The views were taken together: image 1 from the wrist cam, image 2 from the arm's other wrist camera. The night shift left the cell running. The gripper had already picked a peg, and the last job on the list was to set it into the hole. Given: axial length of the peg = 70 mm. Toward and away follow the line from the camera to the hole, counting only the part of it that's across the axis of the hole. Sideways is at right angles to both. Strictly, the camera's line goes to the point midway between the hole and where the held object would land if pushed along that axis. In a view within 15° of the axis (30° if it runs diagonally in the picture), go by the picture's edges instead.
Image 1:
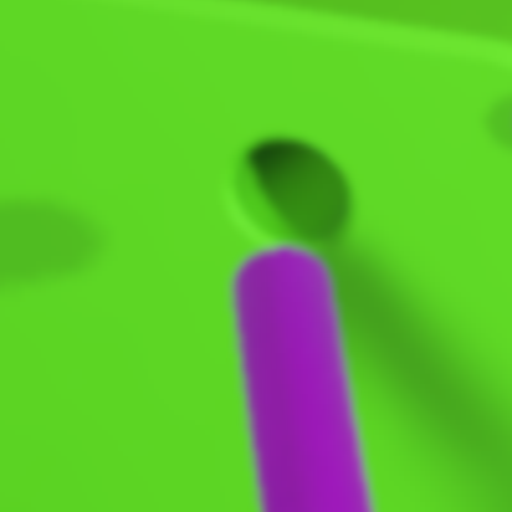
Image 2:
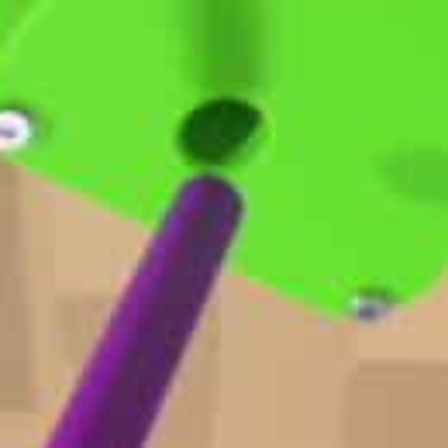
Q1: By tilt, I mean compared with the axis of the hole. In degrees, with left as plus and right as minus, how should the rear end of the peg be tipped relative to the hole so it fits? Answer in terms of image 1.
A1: +19.4°
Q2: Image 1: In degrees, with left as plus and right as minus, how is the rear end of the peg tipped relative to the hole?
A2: -19.4°
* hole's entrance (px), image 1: (288, 197)
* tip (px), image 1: (281, 288)
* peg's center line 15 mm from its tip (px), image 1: (299, 408)
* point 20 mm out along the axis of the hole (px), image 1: (216, 337)
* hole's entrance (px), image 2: (225, 137)
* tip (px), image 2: (208, 205)
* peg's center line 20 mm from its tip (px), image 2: (162, 303)
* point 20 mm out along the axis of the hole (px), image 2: (240, 260)
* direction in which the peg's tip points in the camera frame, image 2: [0.25, -0.53, 0.81]
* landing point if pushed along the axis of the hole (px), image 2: (200, 127)
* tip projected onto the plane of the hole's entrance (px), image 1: (325, 199)
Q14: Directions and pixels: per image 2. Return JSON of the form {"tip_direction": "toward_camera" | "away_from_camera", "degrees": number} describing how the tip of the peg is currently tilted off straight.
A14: {"tip_direction": "away_from_camera", "degrees": 14.5}
